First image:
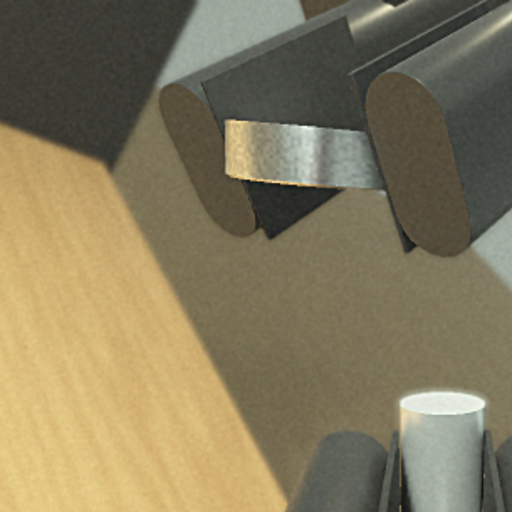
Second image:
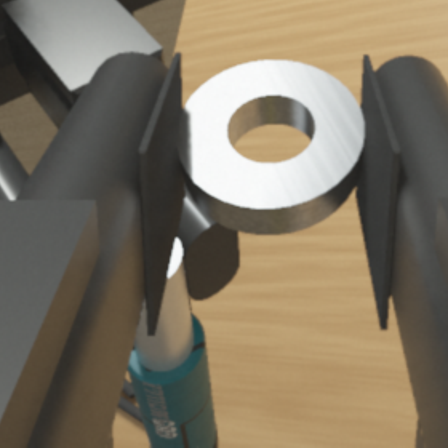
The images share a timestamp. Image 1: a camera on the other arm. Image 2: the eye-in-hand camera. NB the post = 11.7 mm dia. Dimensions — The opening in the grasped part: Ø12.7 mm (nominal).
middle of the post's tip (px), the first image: [442, 402]
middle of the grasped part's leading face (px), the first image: [325, 183]
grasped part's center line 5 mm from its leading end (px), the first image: [326, 145]
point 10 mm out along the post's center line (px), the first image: [443, 330]
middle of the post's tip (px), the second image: [146, 255]
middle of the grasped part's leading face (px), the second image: [273, 157]
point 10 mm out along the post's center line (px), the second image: [140, 223]
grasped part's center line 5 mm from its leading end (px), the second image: [271, 136]
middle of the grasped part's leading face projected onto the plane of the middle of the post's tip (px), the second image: [271, 257]
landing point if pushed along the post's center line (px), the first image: [332, 378]
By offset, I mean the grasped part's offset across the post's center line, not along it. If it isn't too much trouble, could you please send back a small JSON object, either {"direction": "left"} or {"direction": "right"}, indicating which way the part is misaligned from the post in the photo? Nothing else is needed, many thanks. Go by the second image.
{"direction": "right"}
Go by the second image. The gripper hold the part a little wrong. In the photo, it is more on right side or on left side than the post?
Right side
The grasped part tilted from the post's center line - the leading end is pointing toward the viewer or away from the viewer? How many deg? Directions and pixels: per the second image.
0°
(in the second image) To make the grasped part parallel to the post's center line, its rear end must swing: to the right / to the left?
right
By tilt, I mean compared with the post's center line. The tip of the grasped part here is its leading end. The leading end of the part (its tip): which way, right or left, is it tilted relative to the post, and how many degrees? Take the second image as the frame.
Right, 3°
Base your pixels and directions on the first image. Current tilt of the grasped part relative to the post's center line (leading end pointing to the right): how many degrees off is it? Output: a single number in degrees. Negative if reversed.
-3
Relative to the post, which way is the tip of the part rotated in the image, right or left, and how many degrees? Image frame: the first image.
Left, 3 degrees
